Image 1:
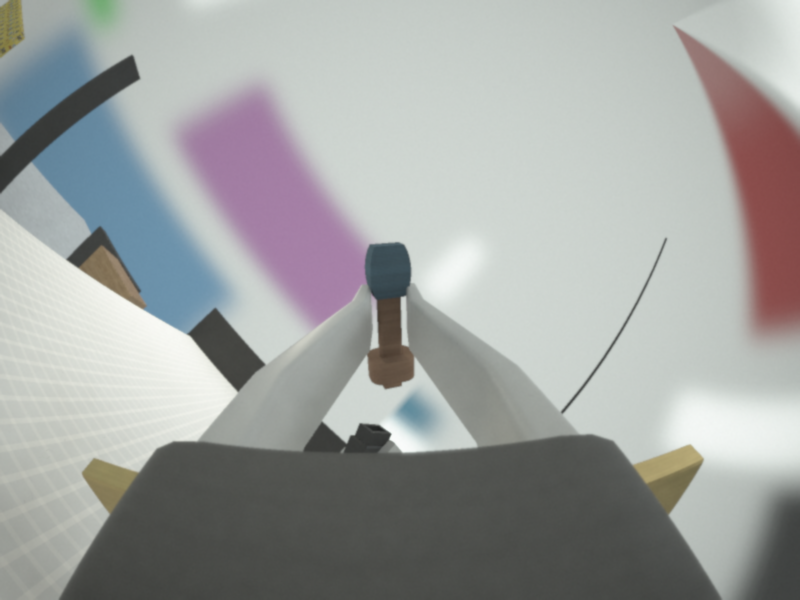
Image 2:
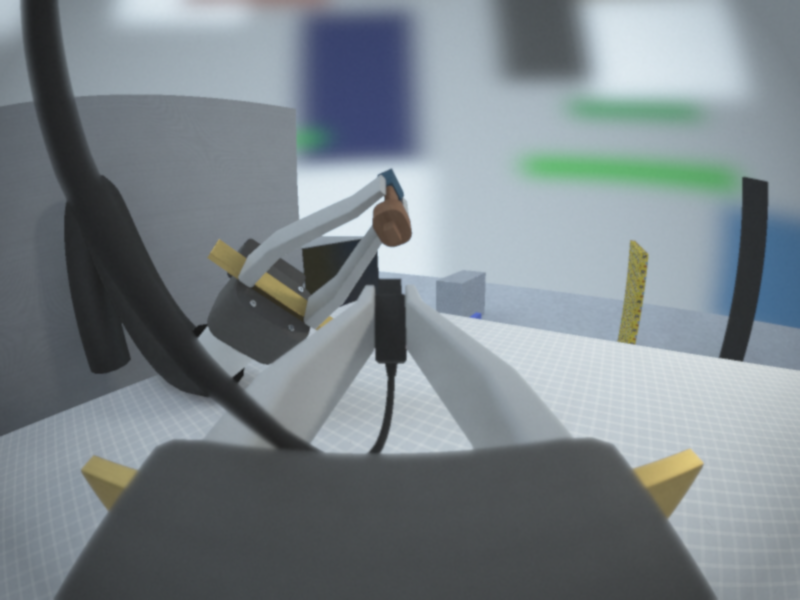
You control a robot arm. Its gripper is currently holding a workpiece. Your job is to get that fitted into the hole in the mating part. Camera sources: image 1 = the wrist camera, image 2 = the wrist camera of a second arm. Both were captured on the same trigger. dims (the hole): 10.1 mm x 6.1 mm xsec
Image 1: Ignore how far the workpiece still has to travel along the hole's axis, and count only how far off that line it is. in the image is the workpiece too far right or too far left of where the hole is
too far left
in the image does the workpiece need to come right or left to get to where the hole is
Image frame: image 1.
right
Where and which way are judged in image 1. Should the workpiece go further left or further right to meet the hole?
right
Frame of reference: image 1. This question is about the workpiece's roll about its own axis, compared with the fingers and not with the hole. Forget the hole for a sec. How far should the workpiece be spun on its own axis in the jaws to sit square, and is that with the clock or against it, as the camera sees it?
17 degrees with the clock
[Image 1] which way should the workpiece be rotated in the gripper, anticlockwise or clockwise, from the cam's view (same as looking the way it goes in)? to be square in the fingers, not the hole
clockwise
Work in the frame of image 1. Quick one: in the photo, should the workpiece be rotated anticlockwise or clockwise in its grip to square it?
It should be rotated clockwise in its grip.
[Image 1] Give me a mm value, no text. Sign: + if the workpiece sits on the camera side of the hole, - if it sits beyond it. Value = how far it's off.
-1.4
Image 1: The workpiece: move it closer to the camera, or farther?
Closer
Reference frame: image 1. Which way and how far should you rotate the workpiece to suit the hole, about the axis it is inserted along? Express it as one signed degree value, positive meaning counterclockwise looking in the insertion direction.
+24°
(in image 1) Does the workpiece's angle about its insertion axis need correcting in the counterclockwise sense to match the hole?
Yes.
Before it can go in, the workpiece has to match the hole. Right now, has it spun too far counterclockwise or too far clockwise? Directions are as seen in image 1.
clockwise
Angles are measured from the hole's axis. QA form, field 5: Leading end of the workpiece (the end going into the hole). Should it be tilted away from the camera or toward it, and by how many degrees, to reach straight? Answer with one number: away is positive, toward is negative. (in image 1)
-26°
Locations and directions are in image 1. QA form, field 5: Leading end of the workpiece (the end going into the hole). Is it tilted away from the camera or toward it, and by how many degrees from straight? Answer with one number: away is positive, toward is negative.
26°
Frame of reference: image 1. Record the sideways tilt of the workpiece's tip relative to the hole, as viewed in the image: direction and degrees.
Right, 20°
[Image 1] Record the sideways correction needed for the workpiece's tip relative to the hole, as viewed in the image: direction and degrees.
Left, 20°
